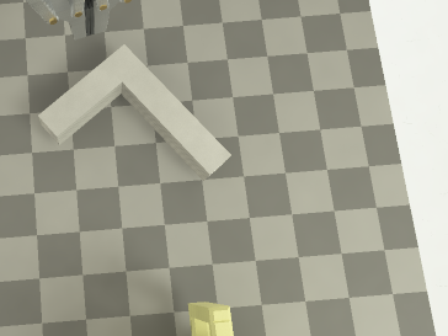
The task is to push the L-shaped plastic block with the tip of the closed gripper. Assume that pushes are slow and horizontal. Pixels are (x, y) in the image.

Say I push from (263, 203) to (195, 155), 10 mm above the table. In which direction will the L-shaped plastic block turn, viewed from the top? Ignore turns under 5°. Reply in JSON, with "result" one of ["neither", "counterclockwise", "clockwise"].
{"result": "neither"}
